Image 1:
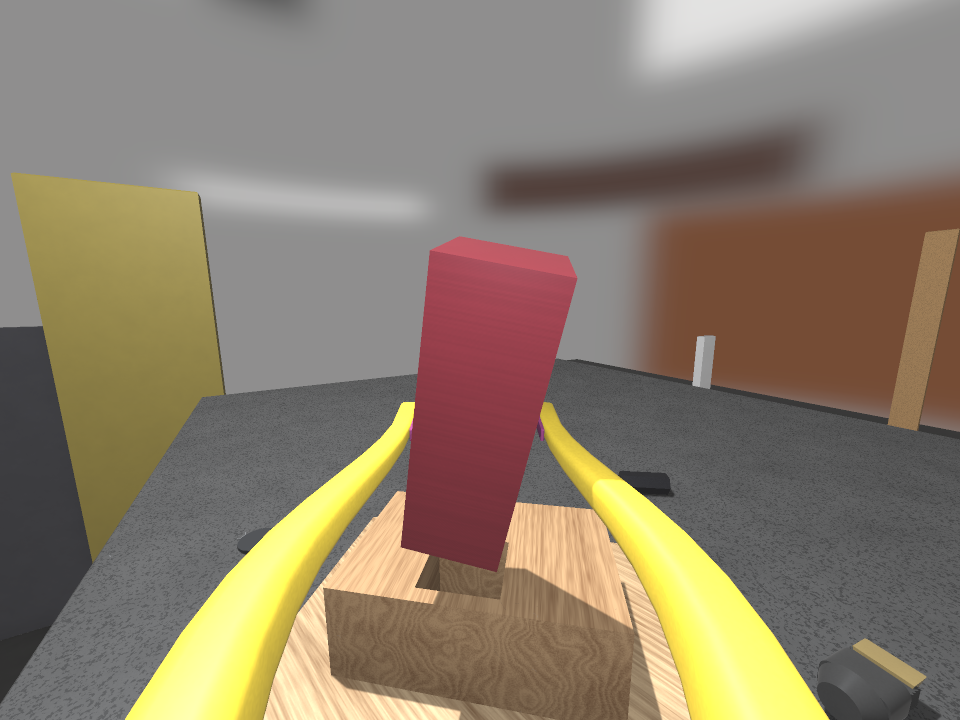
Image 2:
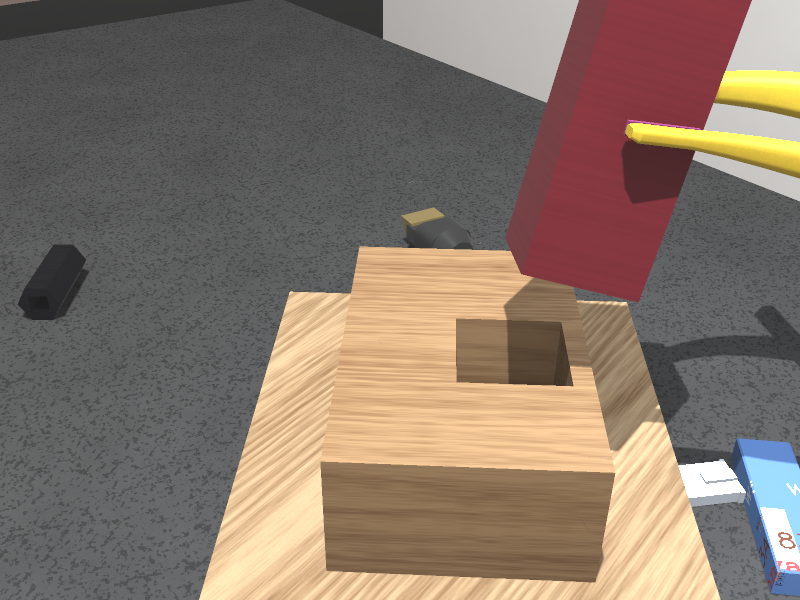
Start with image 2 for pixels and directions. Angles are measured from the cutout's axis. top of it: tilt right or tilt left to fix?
left
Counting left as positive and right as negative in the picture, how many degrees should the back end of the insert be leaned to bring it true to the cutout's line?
12°
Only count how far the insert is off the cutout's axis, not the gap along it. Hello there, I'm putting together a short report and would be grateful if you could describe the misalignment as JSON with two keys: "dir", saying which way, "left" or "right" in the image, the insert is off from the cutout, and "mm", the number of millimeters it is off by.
{"dir": "right", "mm": 16}
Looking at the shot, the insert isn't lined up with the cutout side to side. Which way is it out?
Right
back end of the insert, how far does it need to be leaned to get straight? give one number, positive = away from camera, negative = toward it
-14°
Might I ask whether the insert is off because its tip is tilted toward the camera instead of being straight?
Yes
